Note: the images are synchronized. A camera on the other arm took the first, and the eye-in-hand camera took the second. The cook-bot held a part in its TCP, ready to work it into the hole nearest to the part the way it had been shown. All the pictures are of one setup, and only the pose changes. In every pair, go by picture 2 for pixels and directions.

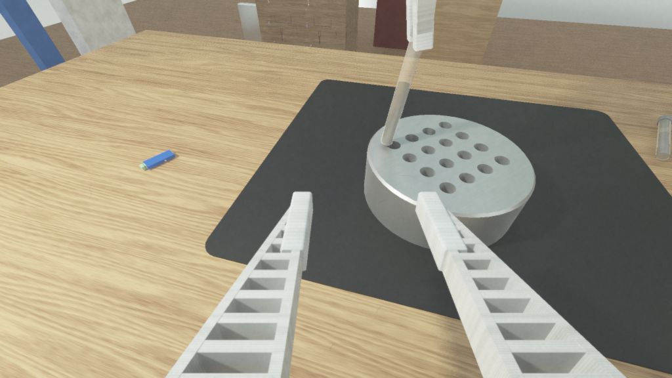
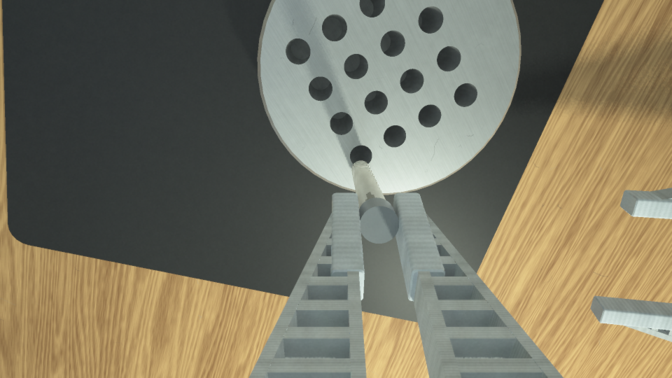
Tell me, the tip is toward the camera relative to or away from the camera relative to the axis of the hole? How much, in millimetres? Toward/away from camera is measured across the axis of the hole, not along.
7.2 mm away

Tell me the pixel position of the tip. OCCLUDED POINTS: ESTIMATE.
(360, 169)

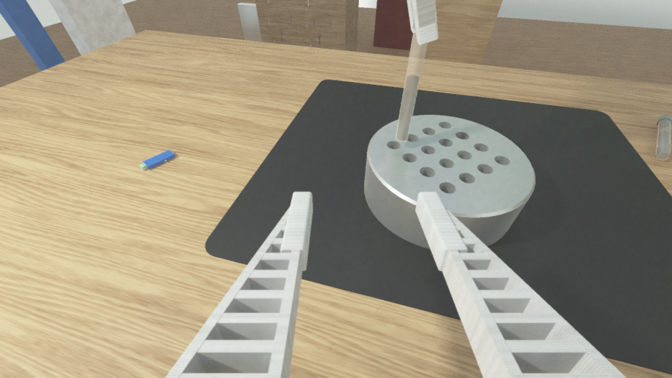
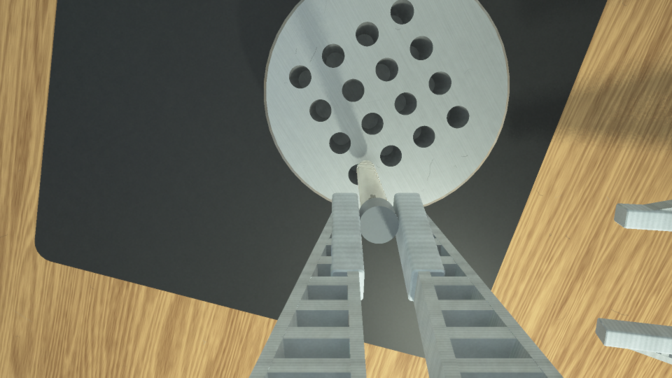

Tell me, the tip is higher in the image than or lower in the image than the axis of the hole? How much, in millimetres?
5.3 mm higher

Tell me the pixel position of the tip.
(365, 169)

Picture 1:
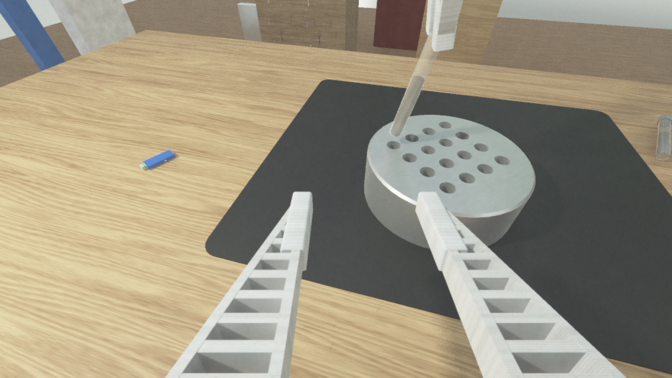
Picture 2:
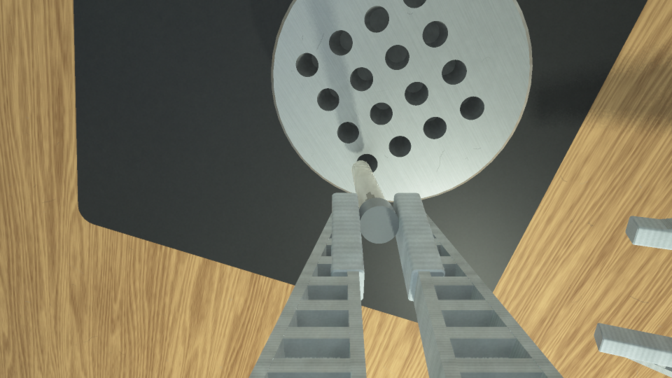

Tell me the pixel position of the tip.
(360, 169)
